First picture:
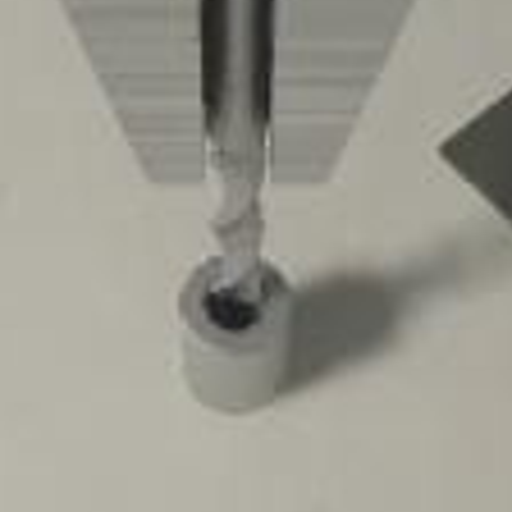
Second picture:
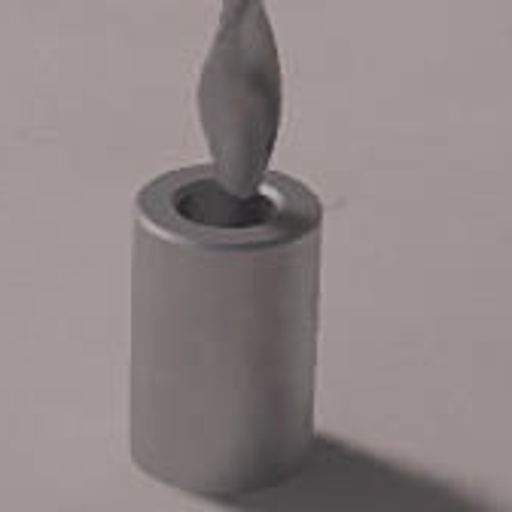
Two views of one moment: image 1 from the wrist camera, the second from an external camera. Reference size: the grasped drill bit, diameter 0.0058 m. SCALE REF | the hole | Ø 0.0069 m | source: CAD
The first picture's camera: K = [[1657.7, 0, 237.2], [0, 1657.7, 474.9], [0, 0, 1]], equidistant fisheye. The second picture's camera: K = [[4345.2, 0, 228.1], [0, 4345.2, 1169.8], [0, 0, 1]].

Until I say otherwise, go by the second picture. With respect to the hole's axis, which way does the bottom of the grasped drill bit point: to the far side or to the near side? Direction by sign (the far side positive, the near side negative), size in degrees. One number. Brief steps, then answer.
If it were straight, the grasped drill bit would be seen about 64° from end-on
It's seen about 64° from end-on
Its top leans 64 - 64 = 0°
Answer: 0
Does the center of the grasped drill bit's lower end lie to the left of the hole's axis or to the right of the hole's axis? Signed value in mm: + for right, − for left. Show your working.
Bottom at (237, 179), hole at (227, 202)
Gap along the axis ≈ 1.6 mm
Pushed straight in, it lands at (236, 200)
Its miss has a component of 8.6 px right
Scale that way ≈ 14.58 px/mm
Offset = 8.6 / 14.58 = 0.6 mm
Answer: 0.6
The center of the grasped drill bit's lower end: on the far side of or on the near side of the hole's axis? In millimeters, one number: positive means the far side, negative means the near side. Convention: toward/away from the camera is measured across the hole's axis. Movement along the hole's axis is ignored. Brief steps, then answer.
The second picture: bottom at (237, 179), hole at (227, 202)
The first picture: bottom at (235, 290), hole at (236, 301)
Let g be the gap along the axis, d the offset away from the second picture's camera, and s the offset to the right in the second picture
s ≈ 0.6 mm
In the second picture it looks 1.6 mm out along the axis: 0.9 g + 0.44 d = 1.6
In the first picture it looks 0.0 mm across the axis (right is positive): -0.89 d + 0.46 s = 0.0
Solving: g = 1.6 mm, d = 0.3 mm
Answer: 0.3
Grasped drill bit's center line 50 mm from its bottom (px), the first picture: (237, 43)
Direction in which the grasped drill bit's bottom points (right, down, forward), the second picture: [-0.03, 0.78, 0.62]
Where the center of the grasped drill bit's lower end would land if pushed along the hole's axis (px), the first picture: (235, 296)
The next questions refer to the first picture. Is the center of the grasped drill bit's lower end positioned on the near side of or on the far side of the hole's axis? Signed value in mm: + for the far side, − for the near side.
0.7
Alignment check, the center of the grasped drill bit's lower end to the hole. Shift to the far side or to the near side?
Near side
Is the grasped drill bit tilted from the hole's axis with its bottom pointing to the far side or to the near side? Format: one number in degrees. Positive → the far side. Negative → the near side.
0
